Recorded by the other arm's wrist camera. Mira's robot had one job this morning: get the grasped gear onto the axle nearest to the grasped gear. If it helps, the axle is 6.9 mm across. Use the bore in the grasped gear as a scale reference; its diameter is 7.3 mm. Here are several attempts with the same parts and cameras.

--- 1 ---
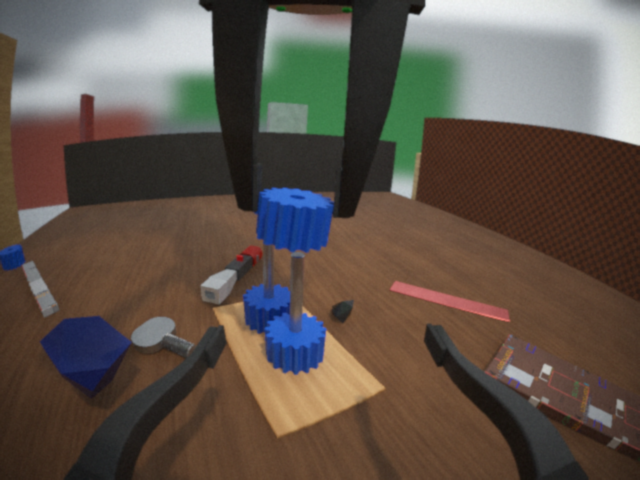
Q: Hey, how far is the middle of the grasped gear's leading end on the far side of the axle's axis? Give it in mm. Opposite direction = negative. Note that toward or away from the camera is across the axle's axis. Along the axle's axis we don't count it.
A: -0.3
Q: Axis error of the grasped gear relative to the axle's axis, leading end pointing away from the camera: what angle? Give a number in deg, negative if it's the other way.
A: 2
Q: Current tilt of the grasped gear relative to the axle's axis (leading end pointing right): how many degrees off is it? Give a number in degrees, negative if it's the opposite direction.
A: -6

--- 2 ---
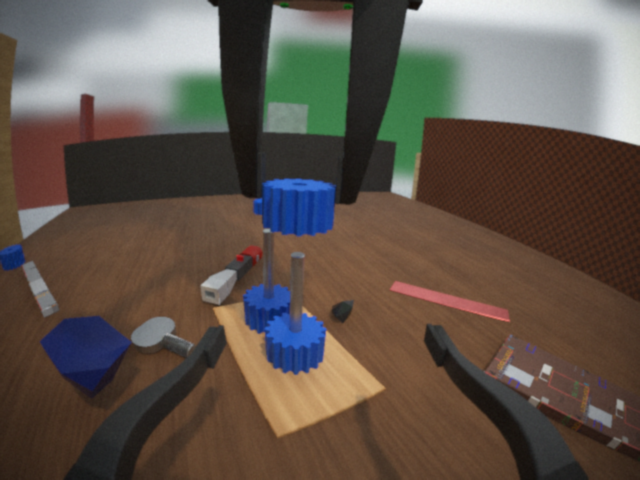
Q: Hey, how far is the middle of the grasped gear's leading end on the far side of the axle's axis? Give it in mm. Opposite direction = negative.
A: 3.8
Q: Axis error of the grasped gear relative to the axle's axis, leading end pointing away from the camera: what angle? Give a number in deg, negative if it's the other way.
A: 0
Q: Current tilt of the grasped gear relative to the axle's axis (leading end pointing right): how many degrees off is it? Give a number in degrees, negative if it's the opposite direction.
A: 0

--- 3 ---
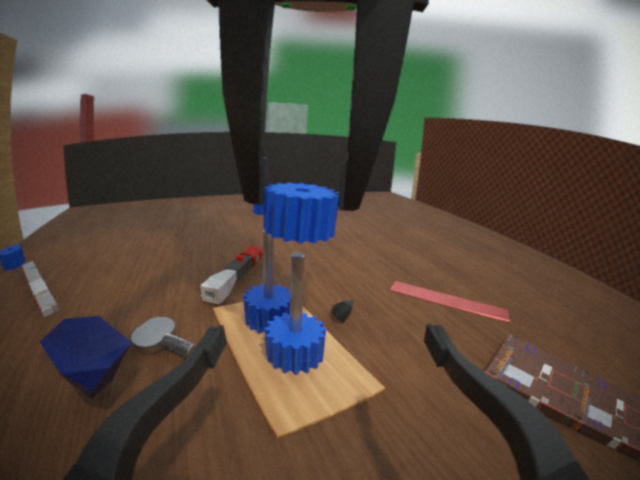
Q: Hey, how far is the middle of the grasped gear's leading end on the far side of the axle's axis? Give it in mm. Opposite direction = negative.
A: 1.7
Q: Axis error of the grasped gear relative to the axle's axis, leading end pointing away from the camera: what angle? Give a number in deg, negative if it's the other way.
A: 1
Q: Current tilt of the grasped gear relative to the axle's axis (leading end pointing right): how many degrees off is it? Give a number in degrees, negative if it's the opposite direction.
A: -2

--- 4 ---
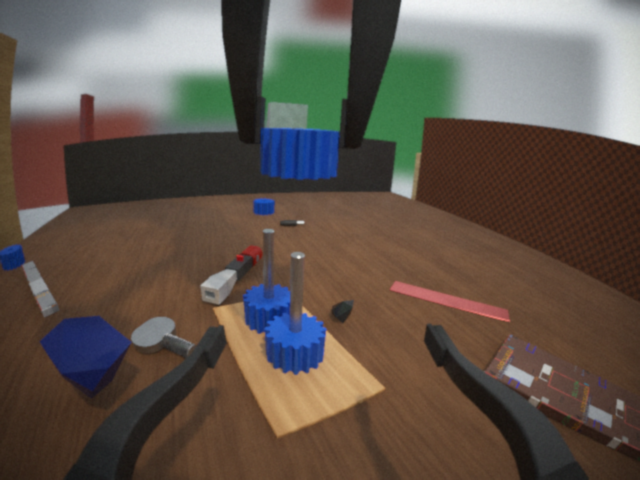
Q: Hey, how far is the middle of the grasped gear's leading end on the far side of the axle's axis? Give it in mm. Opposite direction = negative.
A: 0.3
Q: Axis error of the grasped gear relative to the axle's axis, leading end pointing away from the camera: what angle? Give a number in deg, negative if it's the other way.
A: 2
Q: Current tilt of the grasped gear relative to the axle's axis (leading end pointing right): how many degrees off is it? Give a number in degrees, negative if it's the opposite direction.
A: 0

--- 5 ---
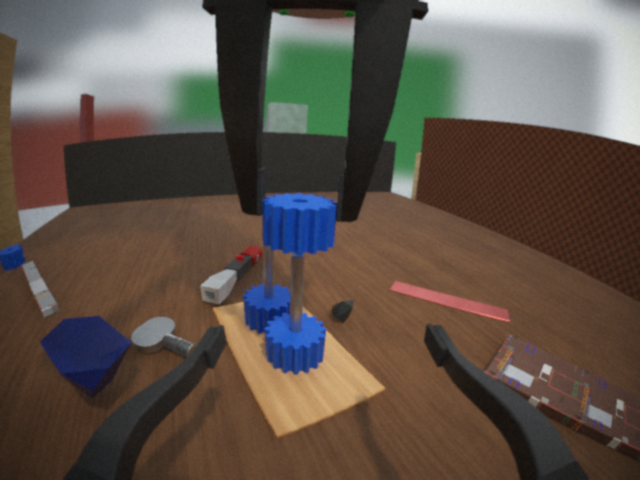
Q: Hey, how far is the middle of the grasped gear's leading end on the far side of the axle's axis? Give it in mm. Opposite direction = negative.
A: 0.0
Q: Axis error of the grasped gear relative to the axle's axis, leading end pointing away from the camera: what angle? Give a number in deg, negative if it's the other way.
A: 0
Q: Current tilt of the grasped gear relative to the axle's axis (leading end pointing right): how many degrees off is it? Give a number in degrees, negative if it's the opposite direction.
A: 0

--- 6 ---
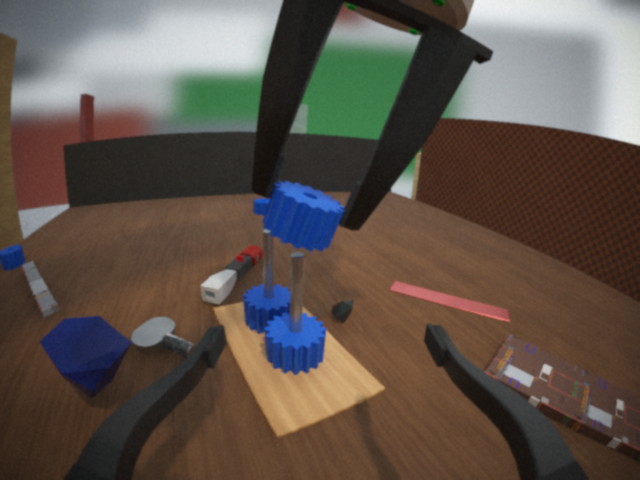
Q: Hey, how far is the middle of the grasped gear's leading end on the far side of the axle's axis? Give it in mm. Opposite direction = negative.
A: 2.6
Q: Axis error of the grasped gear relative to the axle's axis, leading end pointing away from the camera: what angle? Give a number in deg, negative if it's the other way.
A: 4
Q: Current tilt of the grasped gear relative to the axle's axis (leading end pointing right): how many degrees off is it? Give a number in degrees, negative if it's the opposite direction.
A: -17
